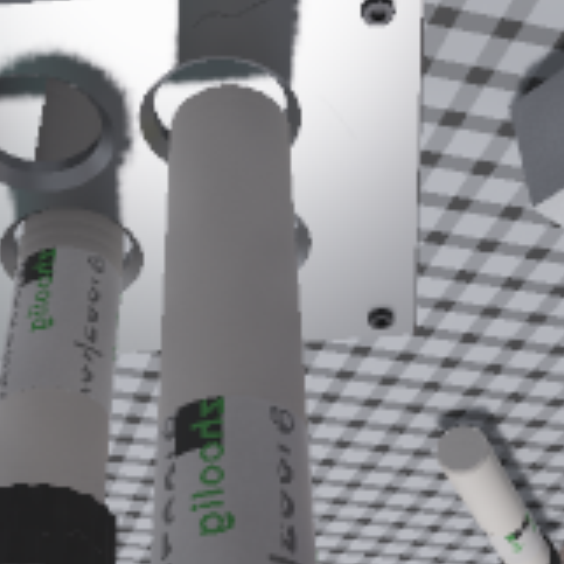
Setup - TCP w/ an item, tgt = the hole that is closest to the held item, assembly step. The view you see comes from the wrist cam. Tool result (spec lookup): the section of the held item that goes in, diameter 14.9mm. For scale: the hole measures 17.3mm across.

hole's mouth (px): (220, 120)
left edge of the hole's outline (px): (152, 121)
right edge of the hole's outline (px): (287, 120)
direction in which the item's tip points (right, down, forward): [0.00, -0.71, 0.70]
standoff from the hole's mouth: 1.7 mm
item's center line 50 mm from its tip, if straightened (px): (232, 477)
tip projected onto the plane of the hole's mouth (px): (229, 115)
